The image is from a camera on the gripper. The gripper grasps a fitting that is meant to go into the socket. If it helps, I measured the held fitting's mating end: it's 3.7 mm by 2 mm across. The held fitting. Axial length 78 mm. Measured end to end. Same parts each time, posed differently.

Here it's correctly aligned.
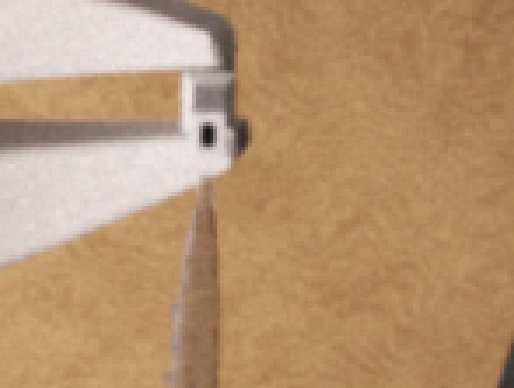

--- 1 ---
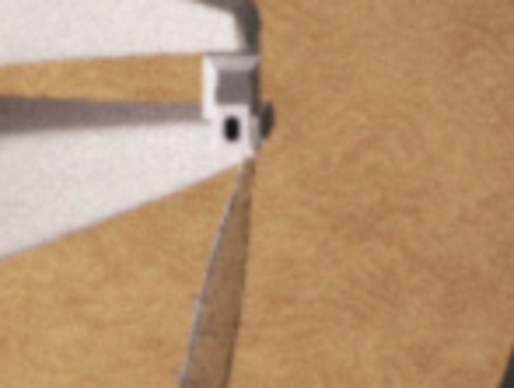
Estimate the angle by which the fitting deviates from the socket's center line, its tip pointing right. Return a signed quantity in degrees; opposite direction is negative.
5

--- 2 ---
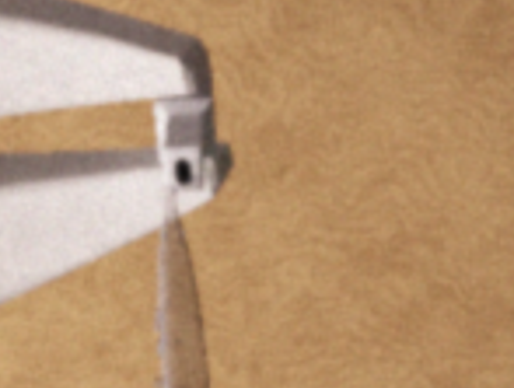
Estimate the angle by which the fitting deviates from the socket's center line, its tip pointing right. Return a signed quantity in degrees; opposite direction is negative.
-4

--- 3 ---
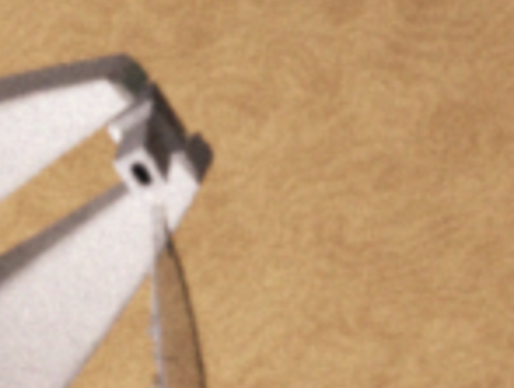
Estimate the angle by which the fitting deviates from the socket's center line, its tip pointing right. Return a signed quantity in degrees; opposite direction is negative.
-5

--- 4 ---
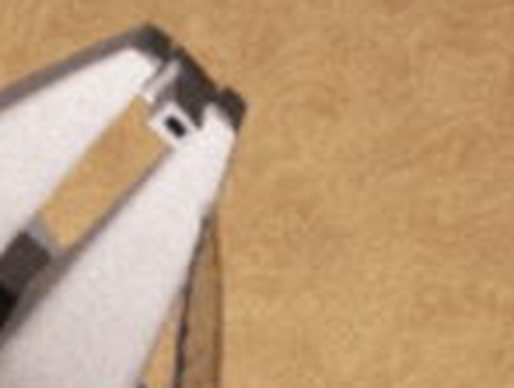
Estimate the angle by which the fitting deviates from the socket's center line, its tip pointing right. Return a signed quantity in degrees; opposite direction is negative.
1
